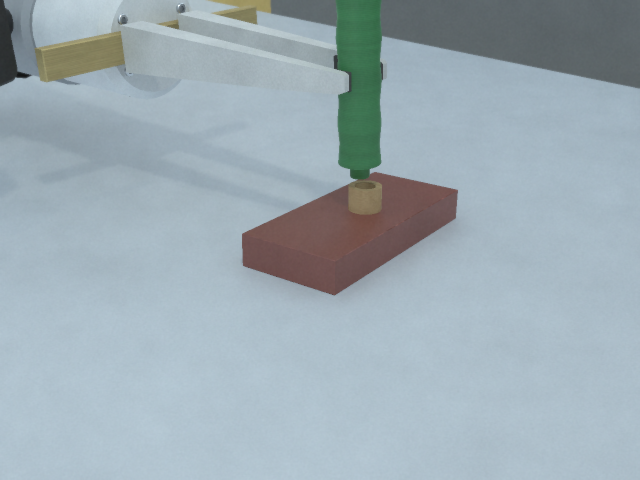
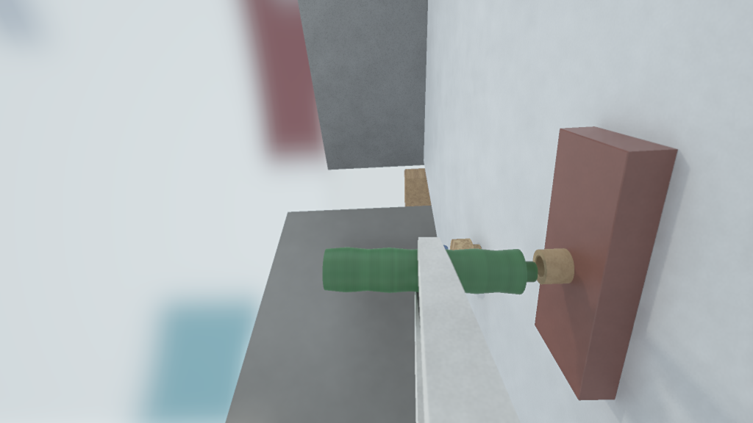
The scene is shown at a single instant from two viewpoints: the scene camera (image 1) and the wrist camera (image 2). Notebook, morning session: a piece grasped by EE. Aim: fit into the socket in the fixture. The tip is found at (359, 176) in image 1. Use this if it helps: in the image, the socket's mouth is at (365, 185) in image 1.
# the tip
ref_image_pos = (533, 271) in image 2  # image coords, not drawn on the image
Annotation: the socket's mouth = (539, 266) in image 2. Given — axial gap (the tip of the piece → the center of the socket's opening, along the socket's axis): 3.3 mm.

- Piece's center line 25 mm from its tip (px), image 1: (359, 116)
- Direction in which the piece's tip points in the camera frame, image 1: [0.03, 0.90, 0.43]
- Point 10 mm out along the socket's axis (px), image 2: (513, 267)
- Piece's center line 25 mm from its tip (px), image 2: (468, 270)
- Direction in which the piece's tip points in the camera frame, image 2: [1.00, 0.01, -0.02]
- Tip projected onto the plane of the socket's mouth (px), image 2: (542, 271)
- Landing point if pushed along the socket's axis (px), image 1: (359, 183)
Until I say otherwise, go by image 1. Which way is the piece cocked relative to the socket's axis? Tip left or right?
Right
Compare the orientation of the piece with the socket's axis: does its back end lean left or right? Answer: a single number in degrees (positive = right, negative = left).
-1.9
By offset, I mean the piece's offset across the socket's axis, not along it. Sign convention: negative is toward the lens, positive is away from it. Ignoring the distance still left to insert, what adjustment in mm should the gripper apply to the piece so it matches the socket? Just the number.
-1.8
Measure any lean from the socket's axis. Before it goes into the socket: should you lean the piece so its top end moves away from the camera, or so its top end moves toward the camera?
away
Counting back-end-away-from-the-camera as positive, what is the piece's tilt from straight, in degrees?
-2.7 degrees
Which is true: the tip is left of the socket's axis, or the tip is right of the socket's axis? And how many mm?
2.4 mm left
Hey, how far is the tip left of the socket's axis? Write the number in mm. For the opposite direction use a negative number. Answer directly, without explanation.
2.4
